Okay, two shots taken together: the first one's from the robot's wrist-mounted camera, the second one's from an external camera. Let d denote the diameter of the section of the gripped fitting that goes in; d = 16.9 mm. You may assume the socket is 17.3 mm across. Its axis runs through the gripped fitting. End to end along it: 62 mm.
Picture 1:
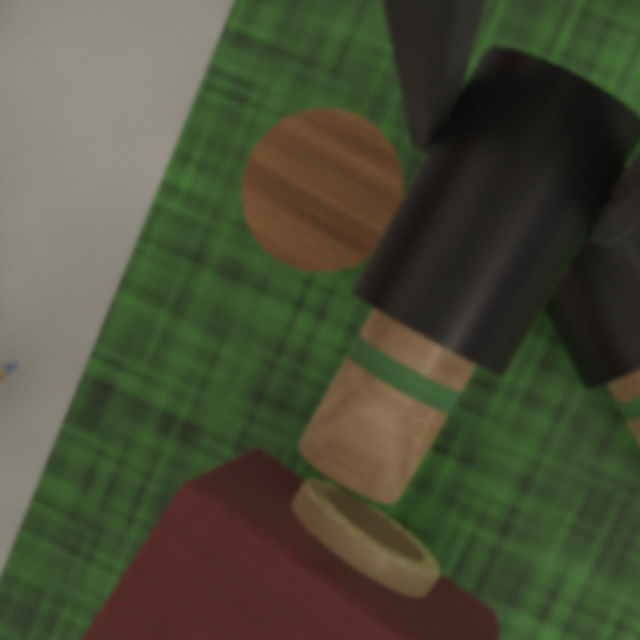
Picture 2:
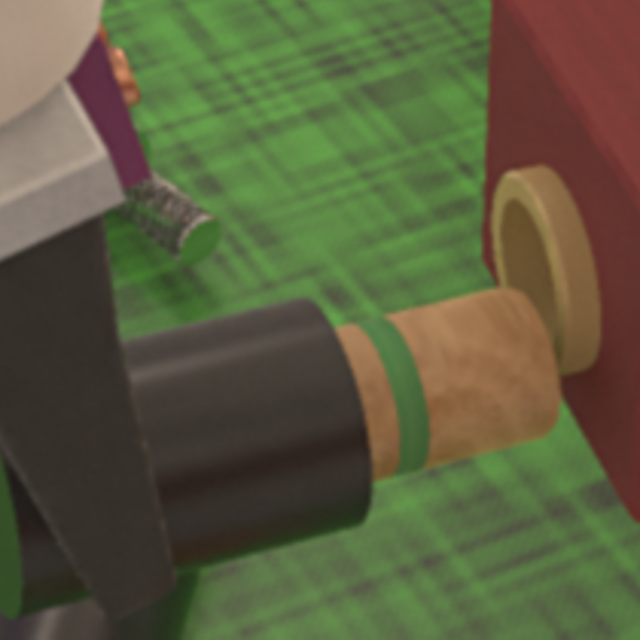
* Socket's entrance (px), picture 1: (373, 524)
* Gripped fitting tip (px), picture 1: (346, 474)
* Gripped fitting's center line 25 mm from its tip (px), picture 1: (430, 327)
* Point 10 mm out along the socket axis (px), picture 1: (413, 466)
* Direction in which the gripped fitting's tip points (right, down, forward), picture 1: [-0.47, 0.87, 0.15]
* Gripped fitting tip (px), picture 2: (527, 361)
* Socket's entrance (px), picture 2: (528, 274)
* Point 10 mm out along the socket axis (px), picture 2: (443, 292)
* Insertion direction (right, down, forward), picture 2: [0.96, -0.16, 0.25]
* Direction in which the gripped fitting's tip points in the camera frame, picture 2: [0.93, -0.18, 0.32]
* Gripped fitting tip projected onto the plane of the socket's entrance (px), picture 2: (550, 356)
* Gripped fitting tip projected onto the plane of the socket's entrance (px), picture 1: (336, 488)

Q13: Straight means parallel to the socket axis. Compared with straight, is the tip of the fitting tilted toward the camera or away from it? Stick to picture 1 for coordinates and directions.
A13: The tip is tilted 2° away from the camera.

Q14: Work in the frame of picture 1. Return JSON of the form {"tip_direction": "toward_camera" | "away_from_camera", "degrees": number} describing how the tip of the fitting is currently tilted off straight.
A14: {"tip_direction": "away_from_camera", "degrees": 2}

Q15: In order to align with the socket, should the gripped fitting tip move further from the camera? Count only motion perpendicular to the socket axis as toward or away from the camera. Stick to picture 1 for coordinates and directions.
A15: No

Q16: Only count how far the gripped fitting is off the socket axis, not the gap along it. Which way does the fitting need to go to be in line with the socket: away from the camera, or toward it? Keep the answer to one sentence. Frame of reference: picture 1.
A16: It needs to go toward the camera.

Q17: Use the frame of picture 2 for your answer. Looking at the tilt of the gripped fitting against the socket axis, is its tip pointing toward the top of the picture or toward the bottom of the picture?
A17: Up

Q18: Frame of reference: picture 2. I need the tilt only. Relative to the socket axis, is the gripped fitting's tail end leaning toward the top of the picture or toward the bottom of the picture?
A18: Down
